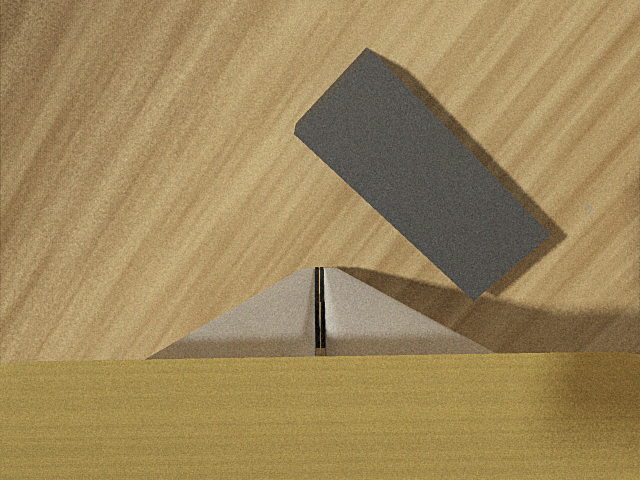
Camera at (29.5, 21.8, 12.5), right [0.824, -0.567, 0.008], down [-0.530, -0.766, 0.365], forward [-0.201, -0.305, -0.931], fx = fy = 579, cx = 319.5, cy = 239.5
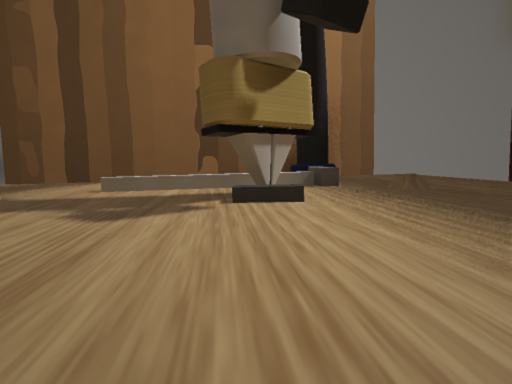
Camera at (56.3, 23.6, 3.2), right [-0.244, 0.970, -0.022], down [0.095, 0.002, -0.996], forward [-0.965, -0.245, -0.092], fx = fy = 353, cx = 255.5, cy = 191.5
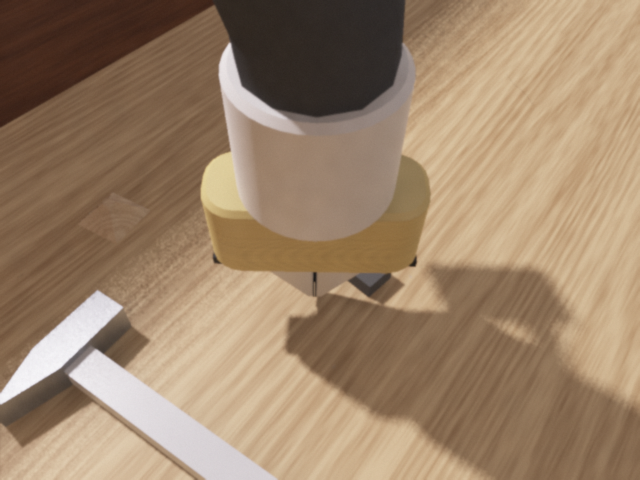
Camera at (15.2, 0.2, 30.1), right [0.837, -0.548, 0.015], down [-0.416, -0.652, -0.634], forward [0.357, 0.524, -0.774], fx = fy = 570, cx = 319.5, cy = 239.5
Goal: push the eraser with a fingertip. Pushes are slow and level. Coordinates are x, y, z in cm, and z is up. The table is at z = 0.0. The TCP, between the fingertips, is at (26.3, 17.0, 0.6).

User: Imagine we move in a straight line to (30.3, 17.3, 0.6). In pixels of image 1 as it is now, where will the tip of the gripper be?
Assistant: (465, 179)

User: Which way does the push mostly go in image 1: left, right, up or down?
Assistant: right

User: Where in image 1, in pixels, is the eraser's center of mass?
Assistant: (421, 178)

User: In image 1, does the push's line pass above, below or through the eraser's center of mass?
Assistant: Below it

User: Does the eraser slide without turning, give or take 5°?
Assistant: No.

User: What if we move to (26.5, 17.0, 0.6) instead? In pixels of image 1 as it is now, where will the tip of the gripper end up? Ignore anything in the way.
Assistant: (328, 282)

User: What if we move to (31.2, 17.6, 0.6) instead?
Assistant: (499, 144)
